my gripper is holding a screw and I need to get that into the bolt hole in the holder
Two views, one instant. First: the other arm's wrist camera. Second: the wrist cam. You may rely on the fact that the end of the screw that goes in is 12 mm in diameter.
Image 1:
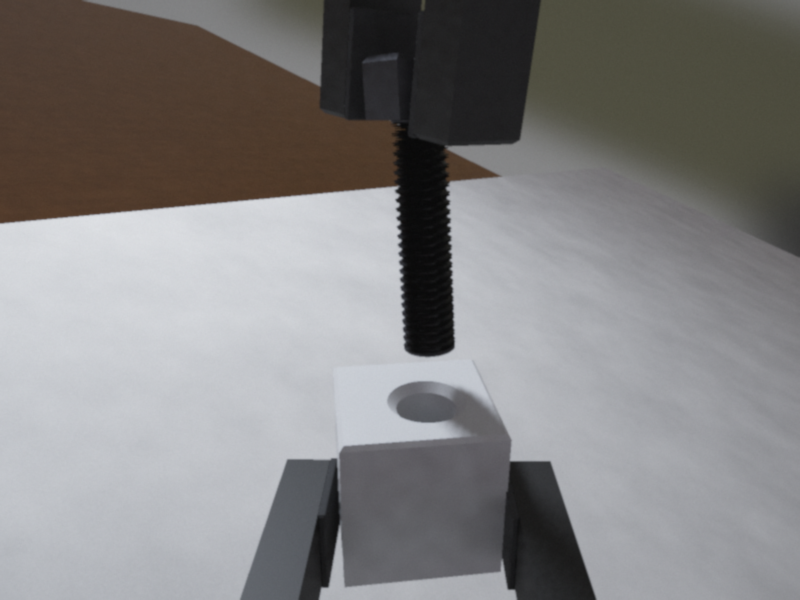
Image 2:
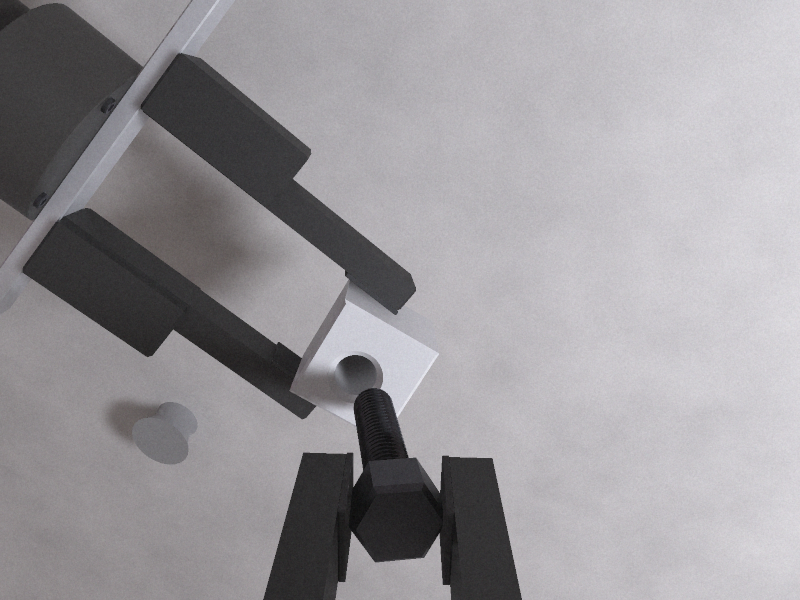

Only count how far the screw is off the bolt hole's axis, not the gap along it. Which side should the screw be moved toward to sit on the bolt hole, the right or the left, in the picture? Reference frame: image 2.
left

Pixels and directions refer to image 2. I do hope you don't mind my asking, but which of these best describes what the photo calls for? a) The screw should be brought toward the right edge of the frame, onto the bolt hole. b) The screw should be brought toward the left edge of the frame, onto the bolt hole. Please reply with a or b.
b

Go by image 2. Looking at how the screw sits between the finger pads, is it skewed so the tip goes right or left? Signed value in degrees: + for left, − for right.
8

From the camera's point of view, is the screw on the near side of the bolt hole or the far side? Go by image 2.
The far side.

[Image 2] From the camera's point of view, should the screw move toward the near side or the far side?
Toward the near side.

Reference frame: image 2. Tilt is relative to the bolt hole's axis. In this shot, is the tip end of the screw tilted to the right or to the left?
It's tilted to the left.

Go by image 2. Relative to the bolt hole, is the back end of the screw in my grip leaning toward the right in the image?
Yes
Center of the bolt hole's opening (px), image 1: [426, 400]
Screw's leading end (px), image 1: [429, 348]
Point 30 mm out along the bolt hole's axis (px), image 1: [429, 273]
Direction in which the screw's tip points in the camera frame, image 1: [0.06, 0.95, 0.30]
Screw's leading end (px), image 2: [372, 405]
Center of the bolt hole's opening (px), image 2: [355, 377]
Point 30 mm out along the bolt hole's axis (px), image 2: [349, 417]
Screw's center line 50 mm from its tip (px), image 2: [393, 495]
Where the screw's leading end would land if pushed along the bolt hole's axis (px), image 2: [373, 393]
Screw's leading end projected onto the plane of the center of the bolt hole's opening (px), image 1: [428, 382]

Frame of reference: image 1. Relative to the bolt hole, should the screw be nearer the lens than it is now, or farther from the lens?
Nearer

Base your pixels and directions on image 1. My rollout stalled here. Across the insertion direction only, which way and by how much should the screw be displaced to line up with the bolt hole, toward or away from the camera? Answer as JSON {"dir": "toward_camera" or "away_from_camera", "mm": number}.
{"dir": "toward_camera", "mm": 7.9}
